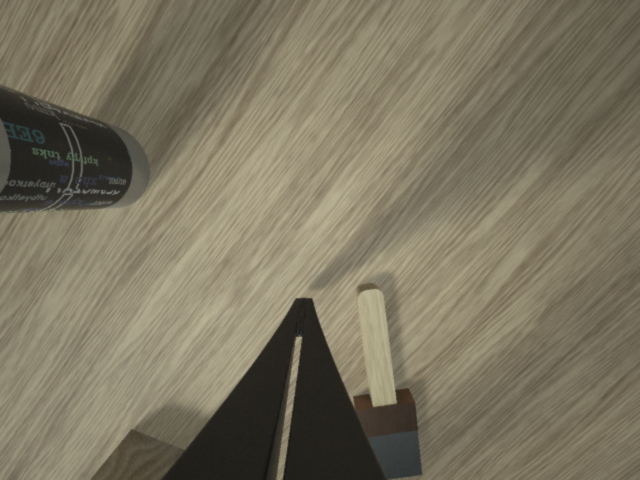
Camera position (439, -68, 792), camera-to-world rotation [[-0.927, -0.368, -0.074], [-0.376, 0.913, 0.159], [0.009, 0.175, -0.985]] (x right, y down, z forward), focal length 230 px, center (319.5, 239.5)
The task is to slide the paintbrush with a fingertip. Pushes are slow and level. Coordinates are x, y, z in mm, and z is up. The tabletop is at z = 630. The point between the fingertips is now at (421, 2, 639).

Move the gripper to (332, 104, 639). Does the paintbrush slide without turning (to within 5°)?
Yes.
